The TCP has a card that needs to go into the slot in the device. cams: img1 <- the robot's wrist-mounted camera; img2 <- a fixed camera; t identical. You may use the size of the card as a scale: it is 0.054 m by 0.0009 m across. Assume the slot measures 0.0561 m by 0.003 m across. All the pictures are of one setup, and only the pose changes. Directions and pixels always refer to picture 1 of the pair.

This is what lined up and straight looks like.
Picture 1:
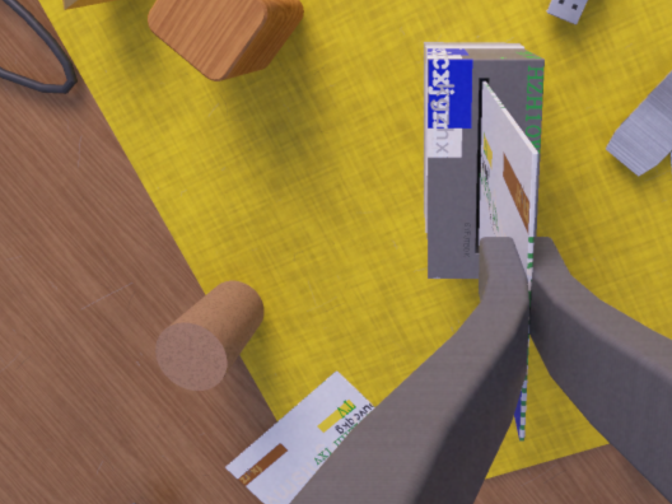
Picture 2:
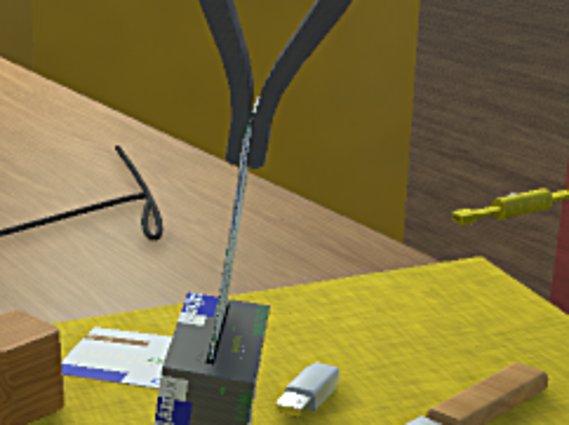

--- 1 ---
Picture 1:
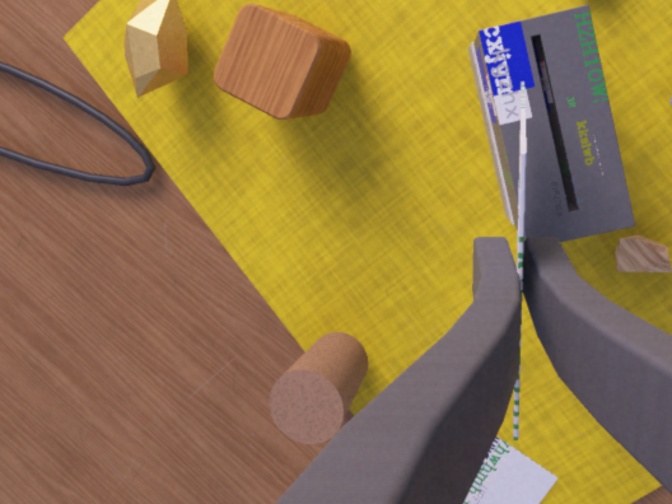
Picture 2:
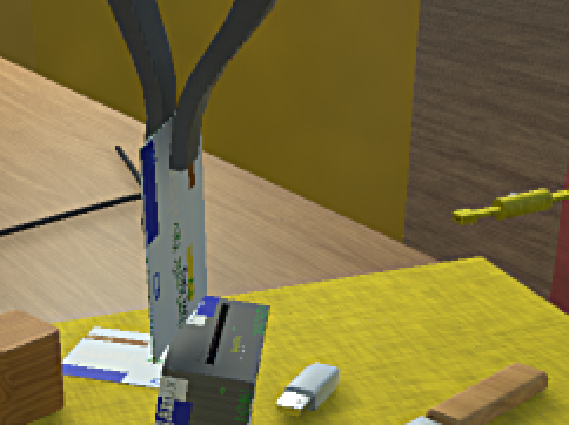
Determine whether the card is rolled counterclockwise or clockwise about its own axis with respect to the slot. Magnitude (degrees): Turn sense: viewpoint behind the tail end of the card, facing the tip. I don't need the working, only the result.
Clockwise, 13°

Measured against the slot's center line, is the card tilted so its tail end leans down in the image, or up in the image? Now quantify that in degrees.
Down, 10°

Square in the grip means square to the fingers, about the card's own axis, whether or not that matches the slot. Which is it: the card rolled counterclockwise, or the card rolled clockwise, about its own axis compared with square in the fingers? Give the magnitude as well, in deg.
Counterclockwise, 1°

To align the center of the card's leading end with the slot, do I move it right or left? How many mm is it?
Right, 11.0 mm
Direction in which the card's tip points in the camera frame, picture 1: [0.15, -0.24, 0.96]

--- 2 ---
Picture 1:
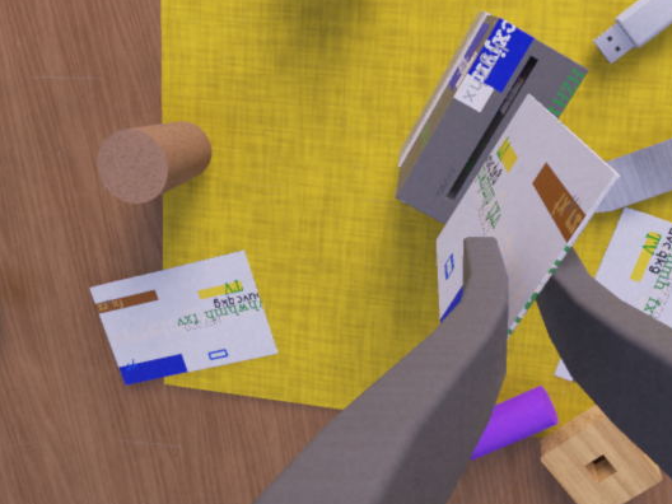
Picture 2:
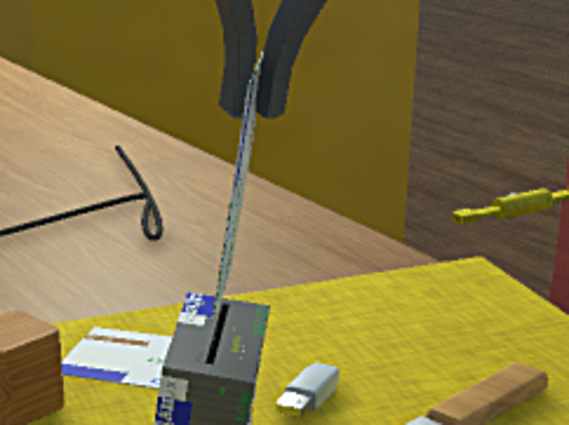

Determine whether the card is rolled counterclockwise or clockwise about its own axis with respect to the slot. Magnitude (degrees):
Clockwise, 1°

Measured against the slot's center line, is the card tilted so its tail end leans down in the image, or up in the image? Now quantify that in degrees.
0°

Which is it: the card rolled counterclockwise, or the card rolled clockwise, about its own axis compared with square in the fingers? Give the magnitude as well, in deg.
Clockwise, 30°

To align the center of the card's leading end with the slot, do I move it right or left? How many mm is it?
Right, 4.8 mm
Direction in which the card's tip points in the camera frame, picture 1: [0.00, -0.24, 0.97]
